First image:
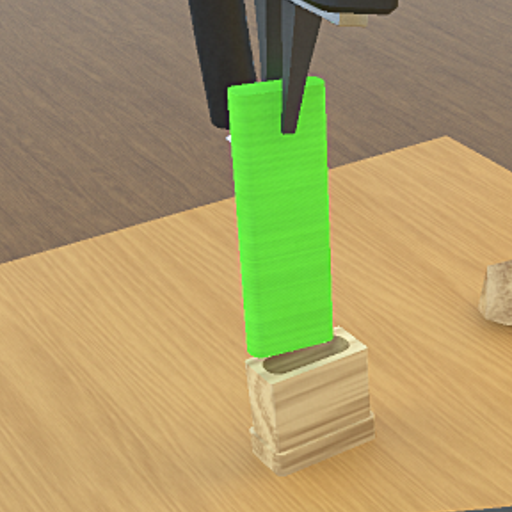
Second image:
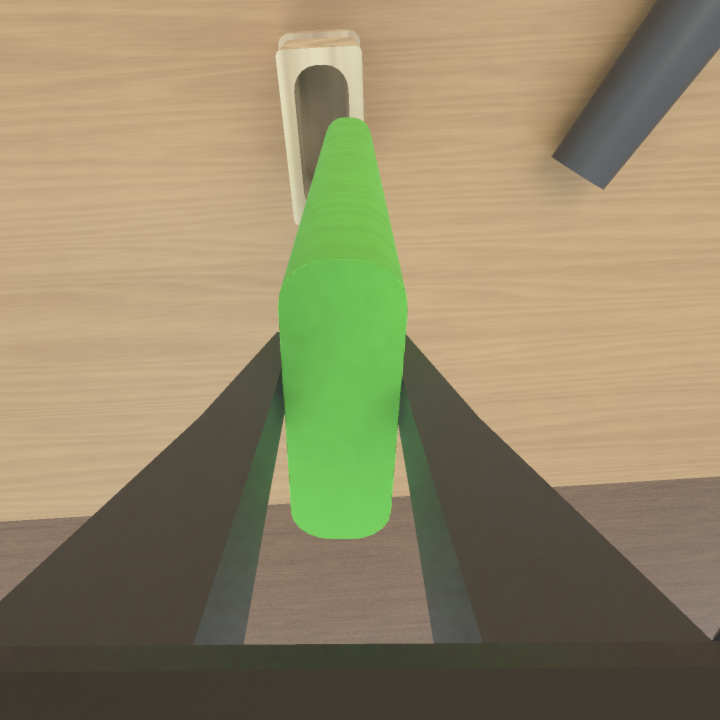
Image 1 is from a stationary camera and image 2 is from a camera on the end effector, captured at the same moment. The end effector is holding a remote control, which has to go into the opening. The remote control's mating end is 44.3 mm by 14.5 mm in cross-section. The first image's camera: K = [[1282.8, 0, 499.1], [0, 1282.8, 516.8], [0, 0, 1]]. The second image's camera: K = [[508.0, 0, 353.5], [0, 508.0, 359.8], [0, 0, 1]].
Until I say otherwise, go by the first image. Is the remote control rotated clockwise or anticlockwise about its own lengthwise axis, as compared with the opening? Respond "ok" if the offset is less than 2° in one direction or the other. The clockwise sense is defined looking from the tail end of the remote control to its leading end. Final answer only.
Clockwise

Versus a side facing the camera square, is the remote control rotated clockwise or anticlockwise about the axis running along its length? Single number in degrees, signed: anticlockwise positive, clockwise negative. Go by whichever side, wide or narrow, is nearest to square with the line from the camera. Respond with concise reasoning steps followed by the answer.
Across its leading end, its midline runs from (249, 354) to (330, 333)
Square to the camera, that would run from (245, 345) to (335, 342)
So it's rolled about 26° anticlockwise
So: 26

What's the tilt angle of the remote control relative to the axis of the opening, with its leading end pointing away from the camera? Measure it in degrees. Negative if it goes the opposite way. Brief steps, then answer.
If it were straight, the remote control would be seen about 59° from end-on
It's seen about 63° from end-on
Its tail end leans 63 - 59 = 4° further from the camera, so its leading end points nearer to the camera
So: -4

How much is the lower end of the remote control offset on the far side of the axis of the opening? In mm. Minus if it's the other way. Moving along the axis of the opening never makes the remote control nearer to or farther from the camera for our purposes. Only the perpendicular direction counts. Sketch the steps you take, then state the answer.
The first image: leading end at (290, 343), opening at (306, 354)
The second image: leading end at (347, 189), opening at (325, 143)
Let g be the gap along the axis, d the offset away from the first image's camera, and s the offset to the right in the first image
s ≈ -7.2 mm
In the first image it looks 5.8 mm out along the axis: 0.85 g + 0.53 d = 5.8
In the second image it looks 7.3 mm across the axis (right is positive): -0.9 d + 0.43 s = 7.3
Solving: g = 14.0 mm, d = -11.6 mm
So: -11.6

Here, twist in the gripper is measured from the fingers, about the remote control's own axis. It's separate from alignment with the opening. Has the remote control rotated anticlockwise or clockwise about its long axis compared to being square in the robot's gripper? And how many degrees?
0°

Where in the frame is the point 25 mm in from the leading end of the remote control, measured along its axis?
(288, 297)

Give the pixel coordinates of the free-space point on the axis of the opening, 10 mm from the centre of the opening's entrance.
(304, 337)

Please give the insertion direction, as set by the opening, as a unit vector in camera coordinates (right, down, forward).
[-0.01, 0.77, 0.63]

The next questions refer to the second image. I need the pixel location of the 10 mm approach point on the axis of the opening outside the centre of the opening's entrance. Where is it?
(325, 151)

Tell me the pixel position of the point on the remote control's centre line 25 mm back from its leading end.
(347, 209)

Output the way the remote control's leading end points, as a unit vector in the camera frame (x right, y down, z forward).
[0.00, -0.53, 0.85]

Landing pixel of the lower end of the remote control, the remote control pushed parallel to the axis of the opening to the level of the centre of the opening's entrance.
(346, 177)

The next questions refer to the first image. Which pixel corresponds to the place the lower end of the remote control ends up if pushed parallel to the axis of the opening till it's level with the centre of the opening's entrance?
(293, 367)

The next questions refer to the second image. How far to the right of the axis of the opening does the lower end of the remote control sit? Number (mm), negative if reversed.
7.2
